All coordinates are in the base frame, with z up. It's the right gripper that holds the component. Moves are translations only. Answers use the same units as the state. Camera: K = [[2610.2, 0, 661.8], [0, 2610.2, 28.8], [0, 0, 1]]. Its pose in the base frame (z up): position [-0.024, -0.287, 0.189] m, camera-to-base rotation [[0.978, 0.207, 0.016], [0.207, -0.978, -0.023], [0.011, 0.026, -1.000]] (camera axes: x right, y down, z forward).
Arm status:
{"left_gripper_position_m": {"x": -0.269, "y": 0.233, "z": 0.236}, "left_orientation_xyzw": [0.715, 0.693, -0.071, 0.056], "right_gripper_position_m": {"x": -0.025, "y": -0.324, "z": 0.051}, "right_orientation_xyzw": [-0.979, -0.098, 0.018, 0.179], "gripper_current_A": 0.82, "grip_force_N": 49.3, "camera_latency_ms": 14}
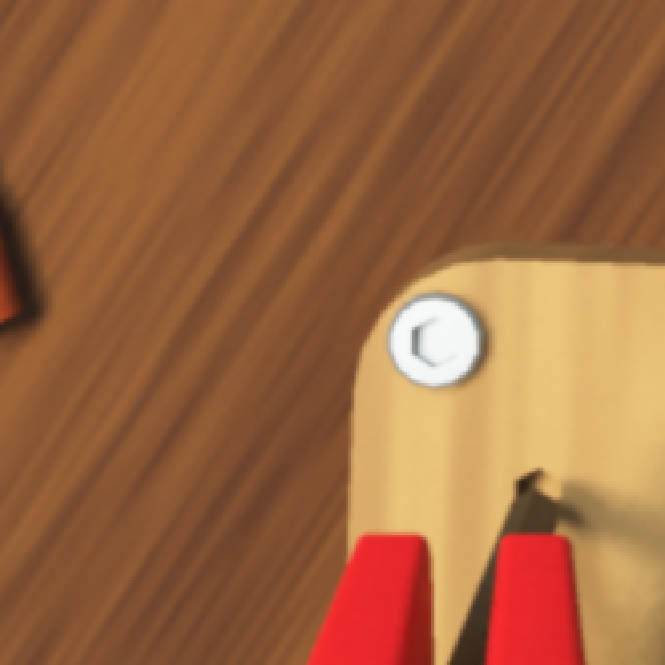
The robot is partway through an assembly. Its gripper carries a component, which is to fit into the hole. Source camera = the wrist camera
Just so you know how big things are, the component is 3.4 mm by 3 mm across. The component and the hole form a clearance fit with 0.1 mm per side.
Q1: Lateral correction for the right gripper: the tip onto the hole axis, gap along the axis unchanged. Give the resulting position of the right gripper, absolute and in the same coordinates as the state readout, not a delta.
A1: {"x": -0.025, "y": -0.324, "z": 0.051}
